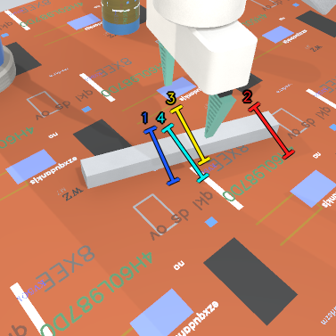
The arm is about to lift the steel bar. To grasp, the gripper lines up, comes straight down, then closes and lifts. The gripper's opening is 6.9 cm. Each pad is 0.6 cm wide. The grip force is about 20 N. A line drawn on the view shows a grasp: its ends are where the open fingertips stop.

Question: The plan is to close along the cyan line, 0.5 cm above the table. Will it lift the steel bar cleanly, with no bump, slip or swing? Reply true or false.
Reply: true
